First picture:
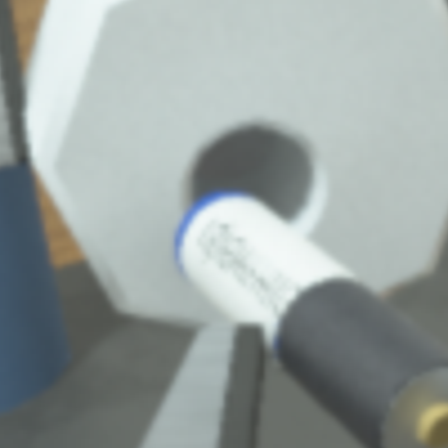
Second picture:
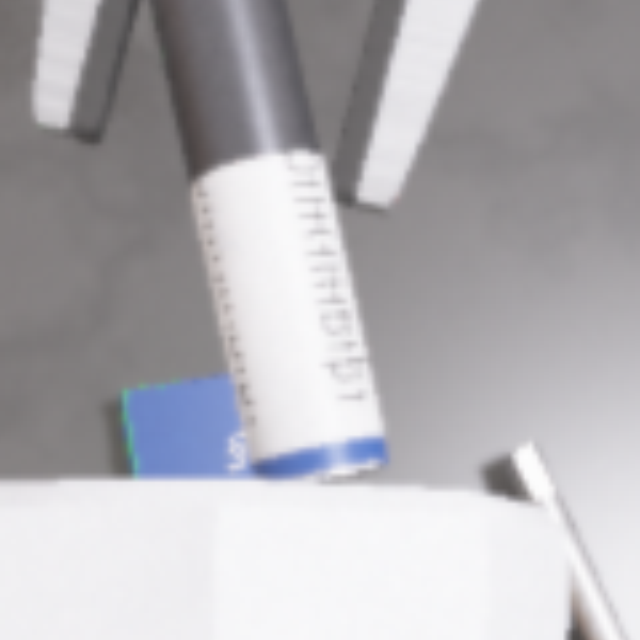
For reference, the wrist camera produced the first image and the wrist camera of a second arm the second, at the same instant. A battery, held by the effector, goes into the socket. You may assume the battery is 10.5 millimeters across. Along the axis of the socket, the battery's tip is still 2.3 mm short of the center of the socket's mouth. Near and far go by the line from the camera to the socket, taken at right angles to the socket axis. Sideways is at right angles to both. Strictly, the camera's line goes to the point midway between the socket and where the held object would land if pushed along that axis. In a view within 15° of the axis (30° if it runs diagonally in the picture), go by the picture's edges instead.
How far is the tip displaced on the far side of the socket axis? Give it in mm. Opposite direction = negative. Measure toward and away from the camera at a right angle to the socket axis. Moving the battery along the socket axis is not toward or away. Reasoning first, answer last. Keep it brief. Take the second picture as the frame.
The second picture: tip at (324, 481), socket at (269, 507)
The first picture: tip at (221, 239), socket at (254, 190)
Let g be the gap along the axis, d the offset away from the second picture's camera, and s the offset to the right in the second picture
s ≈ 4.1 mm
In the second picture it looks 2.1 mm out along the axis: 1.0 g - 0.06 d = 2.1
In the first picture it looks 3.0 mm out along the axis: 0.39 g + 0.86 d - 0.33 s = 3.0
Solving: g = 2.3 mm, d = 4.0 mm
=> 4.0

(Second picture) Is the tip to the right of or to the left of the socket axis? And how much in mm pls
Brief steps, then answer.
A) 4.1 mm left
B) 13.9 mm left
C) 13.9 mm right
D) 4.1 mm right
Tip at (324, 481), socket at (269, 507)
Gap along the axis ≈ 2.3 mm
Pushed straight in, it lands at (323, 511)
Its miss has a component of 53.7 px right
Scale that way ≈ 13.13 px/mm
Offset = 53.7 / 13.13 = 4.1 mm
=> D

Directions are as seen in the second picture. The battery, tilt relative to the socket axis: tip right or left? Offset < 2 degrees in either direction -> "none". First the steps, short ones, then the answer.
Tip at (324, 481)
30 mm back along its center line: (241, 106)
If it were straight, that would be at (332, 97)
The difference has a component of 90.6 px left
At about 12.83 px/mm, that's 90.6 / 12.83 = 7.1 mm
Its rear end leans asin(7.1 / 30) = 14° that way, so its tip points right
=> right
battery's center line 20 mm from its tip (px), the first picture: (306, 312)
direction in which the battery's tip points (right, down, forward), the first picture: [-0.44, -0.30, 0.85]
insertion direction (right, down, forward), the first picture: [-0.22, -0.34, 0.92]
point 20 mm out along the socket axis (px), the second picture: (275, 243)
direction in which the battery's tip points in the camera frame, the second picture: [0.21, 0.98, -0.05]
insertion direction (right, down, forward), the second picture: [-0.02, 1.00, -0.05]
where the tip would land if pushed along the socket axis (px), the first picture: (217, 231)

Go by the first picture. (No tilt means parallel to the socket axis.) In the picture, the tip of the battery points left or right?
left
